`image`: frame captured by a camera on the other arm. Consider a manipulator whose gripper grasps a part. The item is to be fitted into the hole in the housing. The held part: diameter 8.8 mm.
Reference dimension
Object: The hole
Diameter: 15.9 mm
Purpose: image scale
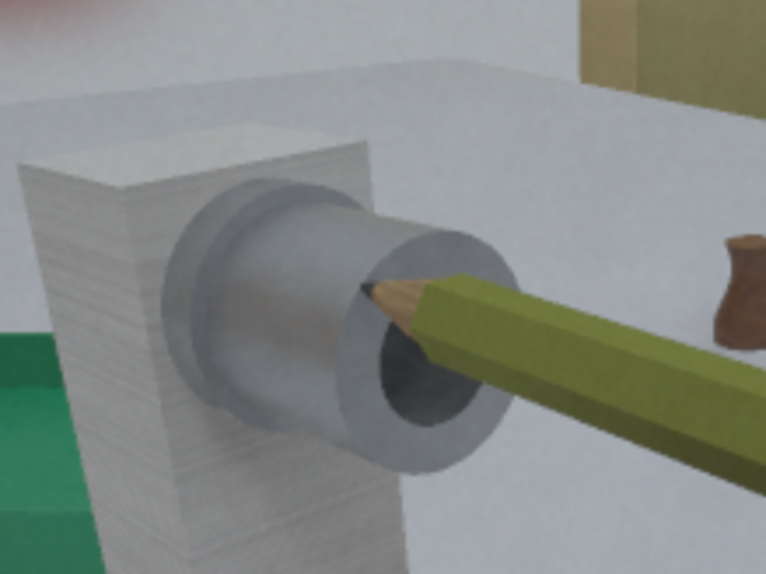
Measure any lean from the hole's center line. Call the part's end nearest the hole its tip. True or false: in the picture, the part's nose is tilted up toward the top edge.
True
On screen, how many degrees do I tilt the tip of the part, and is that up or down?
2°, down
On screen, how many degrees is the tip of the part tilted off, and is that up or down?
2°, up
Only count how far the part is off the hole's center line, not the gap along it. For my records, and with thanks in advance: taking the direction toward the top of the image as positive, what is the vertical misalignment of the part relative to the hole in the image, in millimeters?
+4.7 mm
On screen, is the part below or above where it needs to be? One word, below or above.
above
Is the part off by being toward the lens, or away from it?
Toward the lens, 12.5 mm.
